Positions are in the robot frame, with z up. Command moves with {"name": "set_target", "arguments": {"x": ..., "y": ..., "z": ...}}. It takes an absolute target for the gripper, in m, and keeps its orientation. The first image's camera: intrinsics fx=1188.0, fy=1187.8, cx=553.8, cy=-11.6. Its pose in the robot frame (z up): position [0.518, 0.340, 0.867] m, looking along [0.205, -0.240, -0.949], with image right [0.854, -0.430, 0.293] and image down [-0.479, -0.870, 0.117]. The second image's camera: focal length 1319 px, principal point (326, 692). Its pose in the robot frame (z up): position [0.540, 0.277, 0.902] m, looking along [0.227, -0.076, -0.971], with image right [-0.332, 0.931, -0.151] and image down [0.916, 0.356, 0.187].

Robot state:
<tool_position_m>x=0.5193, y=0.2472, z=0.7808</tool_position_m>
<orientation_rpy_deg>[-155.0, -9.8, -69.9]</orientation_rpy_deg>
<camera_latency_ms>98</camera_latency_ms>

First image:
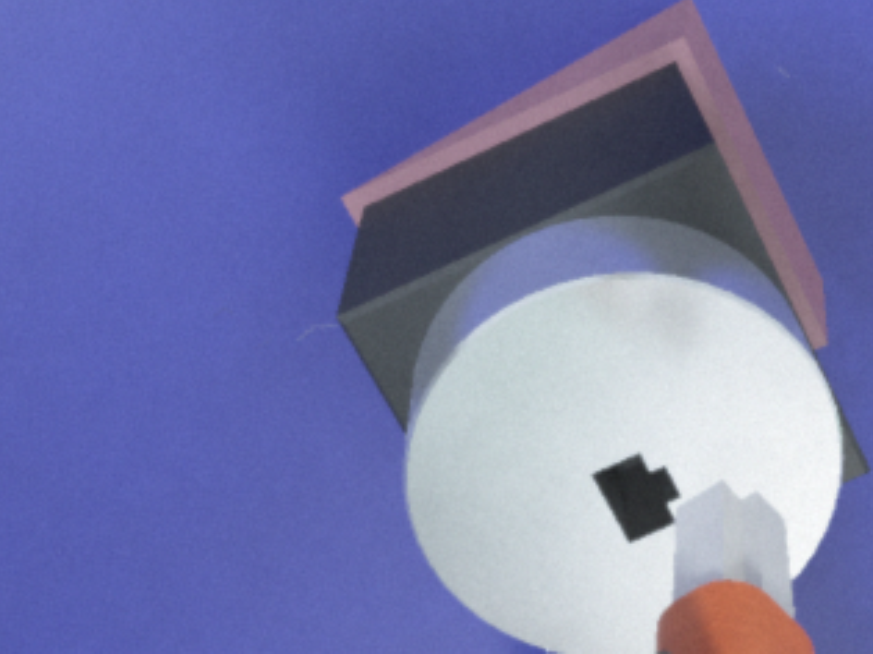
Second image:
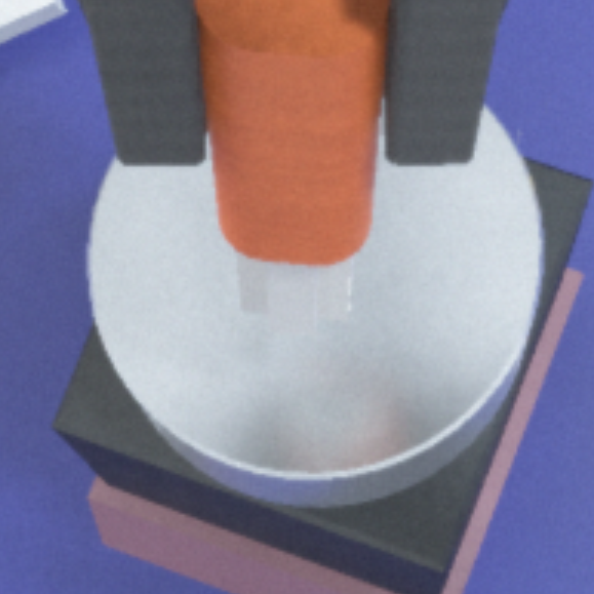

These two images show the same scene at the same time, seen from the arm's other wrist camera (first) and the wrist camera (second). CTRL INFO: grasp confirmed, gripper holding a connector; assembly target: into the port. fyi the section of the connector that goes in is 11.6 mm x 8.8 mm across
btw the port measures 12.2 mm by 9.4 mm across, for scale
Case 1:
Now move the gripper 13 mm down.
{"name": "set_target", "arguments": {"x": 0.5193, "y": 0.2472, "z": 0.7678}}

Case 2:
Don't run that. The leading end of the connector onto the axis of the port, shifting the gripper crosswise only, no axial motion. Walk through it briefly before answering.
Now at x=0.5193, y=0.2472, z=0.7808
Move by x=-0.0125, y=-0.0081, z=-0.0035
x: 0.5193 - 0.0125 = 0.5068
y: 0.2472 - 0.0081 = 0.2391
z: 0.7808 - 0.0035 = 0.7773
Answer: {"name": "set_target", "arguments": {"x": 0.5068, "y": 0.2391, "z": 0.7773}}

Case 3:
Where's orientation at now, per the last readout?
[-155.0, -9.8, -69.9]
